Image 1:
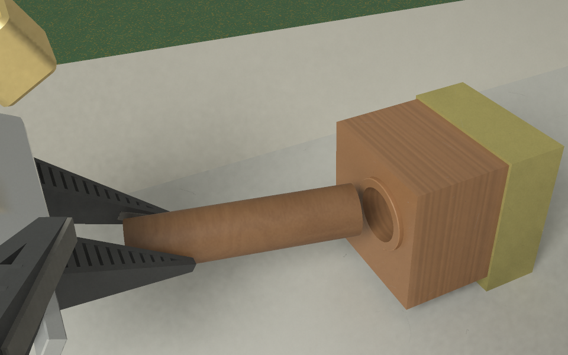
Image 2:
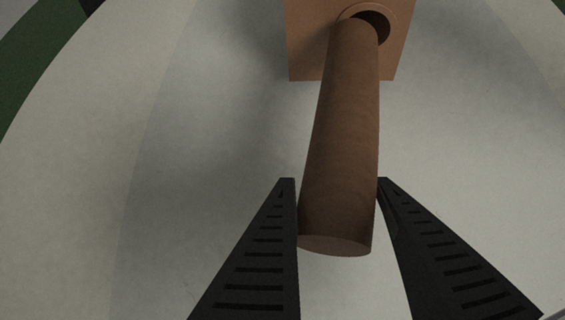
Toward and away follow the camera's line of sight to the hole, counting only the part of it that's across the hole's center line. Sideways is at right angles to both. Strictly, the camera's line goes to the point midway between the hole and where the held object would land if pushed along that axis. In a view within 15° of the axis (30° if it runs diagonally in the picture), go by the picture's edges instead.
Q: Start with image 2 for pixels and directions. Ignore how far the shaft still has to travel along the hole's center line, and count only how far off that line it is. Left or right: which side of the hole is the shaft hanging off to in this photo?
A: left
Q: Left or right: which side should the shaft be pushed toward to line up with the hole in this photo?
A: right
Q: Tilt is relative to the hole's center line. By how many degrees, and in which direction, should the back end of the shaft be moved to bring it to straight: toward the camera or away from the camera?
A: 6°, away from the camera
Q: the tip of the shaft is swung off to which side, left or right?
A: right
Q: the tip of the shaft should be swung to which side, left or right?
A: left
